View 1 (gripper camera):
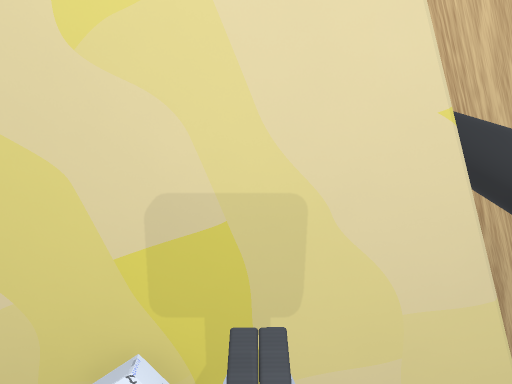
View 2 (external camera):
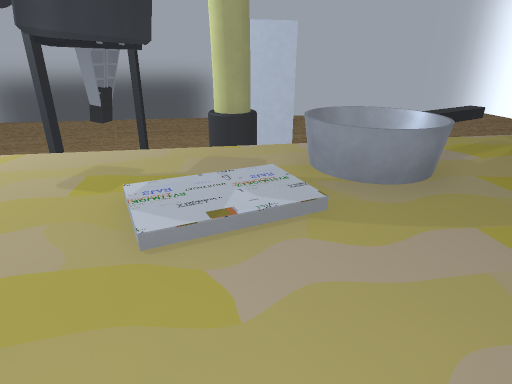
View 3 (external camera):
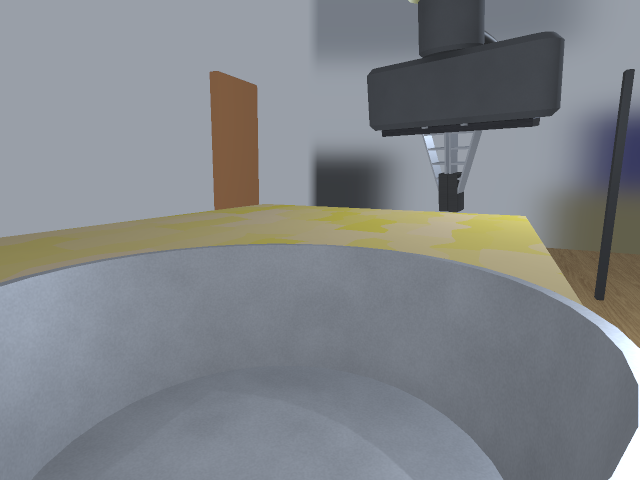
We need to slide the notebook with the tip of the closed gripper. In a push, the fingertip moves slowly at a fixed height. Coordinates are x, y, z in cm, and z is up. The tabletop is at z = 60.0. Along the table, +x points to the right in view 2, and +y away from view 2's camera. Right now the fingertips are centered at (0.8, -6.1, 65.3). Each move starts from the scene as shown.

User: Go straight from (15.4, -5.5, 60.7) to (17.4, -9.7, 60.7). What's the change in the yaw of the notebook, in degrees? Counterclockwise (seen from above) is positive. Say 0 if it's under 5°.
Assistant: -20

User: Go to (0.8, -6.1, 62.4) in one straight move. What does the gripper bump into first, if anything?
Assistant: Nothing

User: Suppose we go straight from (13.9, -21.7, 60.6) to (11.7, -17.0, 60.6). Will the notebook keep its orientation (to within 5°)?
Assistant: No

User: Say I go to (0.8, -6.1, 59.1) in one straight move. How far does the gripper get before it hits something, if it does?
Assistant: About 5.3 cm

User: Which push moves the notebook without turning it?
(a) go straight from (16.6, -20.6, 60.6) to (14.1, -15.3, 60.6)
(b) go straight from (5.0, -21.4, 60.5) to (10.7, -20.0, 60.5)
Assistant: (a)

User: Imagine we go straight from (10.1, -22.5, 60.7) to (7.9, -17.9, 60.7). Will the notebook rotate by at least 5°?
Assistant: Yes.

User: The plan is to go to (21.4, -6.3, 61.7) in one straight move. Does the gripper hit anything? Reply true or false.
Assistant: true

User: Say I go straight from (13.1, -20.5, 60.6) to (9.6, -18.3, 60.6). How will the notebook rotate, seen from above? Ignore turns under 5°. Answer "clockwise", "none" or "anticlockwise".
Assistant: clockwise

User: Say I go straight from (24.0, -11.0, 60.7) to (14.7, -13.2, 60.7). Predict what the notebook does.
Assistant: It slides along with almost no turn.

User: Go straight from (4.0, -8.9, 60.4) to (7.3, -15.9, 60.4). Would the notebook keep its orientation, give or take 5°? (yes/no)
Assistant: no

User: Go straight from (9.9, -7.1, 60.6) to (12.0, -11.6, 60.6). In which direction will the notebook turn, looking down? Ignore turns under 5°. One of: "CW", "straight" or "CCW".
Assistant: straight

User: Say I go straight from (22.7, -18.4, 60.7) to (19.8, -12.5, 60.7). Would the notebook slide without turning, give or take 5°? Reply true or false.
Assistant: false

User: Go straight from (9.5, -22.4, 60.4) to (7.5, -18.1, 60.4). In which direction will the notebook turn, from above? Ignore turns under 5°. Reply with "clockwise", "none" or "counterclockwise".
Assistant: clockwise
